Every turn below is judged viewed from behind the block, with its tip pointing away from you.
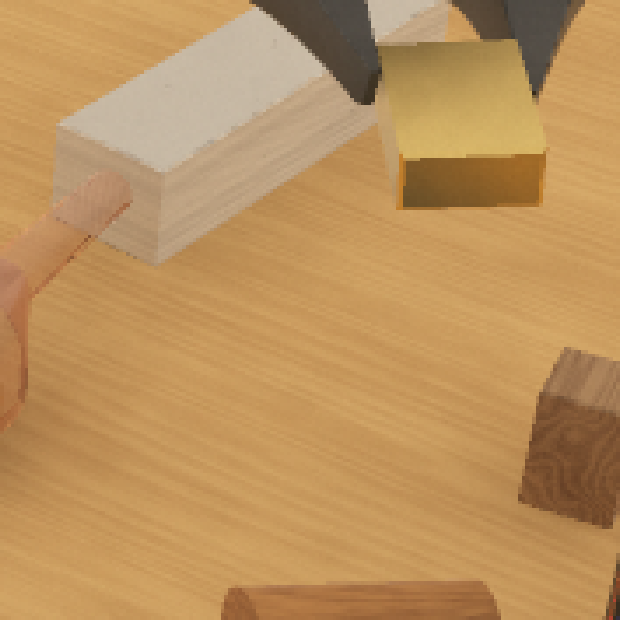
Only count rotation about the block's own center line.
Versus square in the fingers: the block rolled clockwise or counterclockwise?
clockwise
